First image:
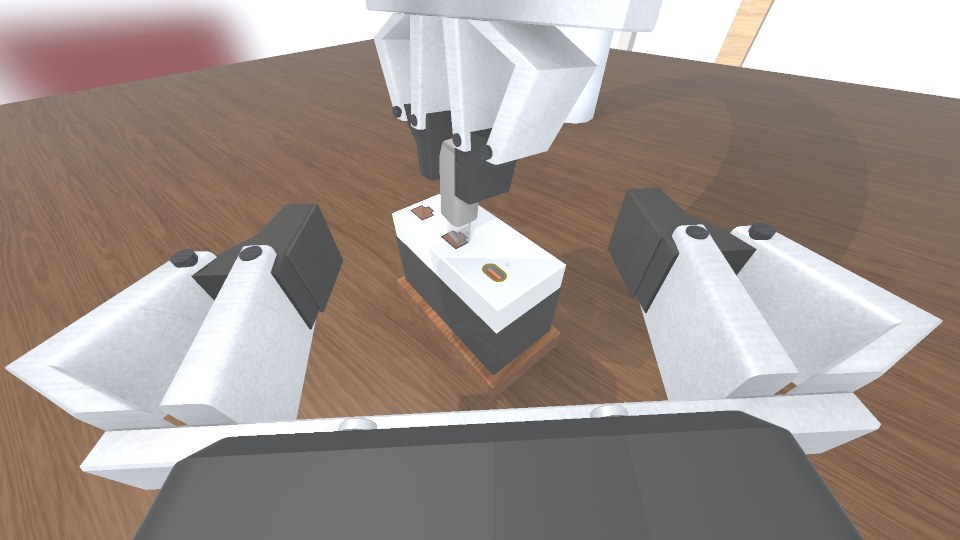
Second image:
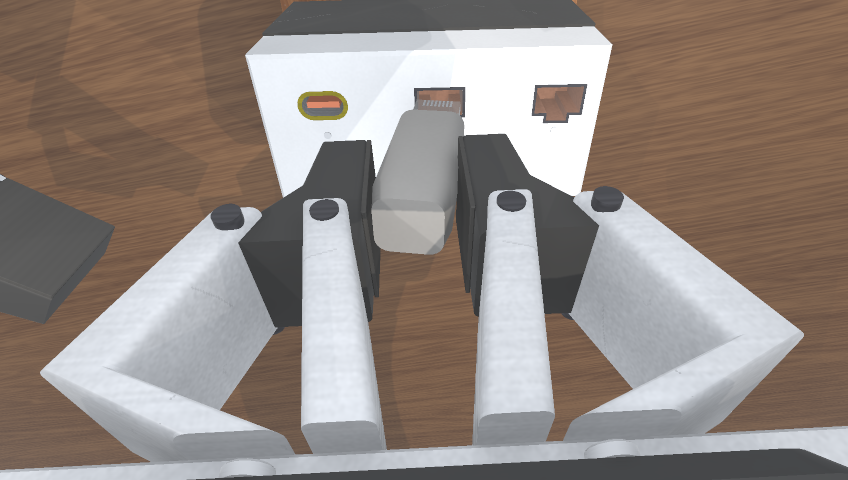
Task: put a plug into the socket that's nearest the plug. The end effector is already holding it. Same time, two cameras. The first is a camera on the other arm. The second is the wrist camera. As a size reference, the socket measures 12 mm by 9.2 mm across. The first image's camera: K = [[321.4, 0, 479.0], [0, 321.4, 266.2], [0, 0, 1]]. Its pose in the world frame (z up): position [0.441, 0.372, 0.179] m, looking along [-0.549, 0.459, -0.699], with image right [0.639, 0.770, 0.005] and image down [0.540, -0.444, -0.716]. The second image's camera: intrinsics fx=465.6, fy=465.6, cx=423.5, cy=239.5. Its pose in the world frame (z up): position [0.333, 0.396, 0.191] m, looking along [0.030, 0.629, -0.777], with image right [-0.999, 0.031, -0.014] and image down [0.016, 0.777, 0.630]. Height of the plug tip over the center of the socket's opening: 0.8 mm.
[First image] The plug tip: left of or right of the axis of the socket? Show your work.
Tip at (458, 237), socket at (454, 239)
Gap along the axis ≈ 0.8 mm
Pushed straight in, it lands at (458, 238)
Its miss has a component of 3.8 px right
Scale that way ≈ 1.91 px/mm
Offset = 3.8 / 1.91 = 2.0 mm
=> Right
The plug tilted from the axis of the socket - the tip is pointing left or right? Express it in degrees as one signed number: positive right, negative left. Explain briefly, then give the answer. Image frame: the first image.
Tip at (458, 237)
20 mm back along its center line: (459, 207)
If it were straight, that would be at (456, 204)
The difference has a component of 2.5 px right
At about 2.09 px/mm, that's 2.5 / 2.09 = 1.2 mm
Its tail end leans asin(1.2 / 20) = 3° that way, so its tip points left
=> -3
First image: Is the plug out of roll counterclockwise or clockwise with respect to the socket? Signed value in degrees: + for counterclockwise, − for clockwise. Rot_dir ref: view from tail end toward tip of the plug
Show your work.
Across its tip, its midline runs from (451, 240) to (465, 233)
Matched to the socket, that would run from (451, 240) to (464, 233)
So it's rolled about 2° clockwise
=> -2
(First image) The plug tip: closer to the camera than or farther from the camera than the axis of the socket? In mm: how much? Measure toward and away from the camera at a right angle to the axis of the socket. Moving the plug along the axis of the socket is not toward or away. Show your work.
The first image: tip at (458, 237), socket at (454, 239)
The second image: tip at (438, 112), socket at (439, 103)
Let g be the gap along the axis, d the offset away from the first image's camera, and s the offset to the right in the first image
s ≈ 2.0 mm
In the first image it looks 1.2 mm out along the axis: 0.77 g + 0.63 d = 1.2
In the second image it looks -0.4 mm across the axis (right is positive): 0.81 d - 0.59 s = -0.4
Solving: g = 0.8 mm, d = 1.0 mm
=> Farther, 1.0 mm
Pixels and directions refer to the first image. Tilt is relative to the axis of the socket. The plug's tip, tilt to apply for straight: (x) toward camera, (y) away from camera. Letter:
x
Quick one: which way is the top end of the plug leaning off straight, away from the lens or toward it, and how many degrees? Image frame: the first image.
Toward the lens, 6°
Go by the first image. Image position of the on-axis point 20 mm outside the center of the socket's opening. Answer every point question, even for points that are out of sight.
(452, 207)
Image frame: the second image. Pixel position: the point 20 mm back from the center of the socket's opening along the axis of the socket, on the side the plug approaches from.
(440, 137)
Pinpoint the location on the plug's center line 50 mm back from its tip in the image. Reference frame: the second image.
(409, 222)
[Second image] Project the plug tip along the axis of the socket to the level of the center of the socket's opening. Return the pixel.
(438, 110)
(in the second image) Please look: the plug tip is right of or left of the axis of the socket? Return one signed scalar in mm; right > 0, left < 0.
-0.4
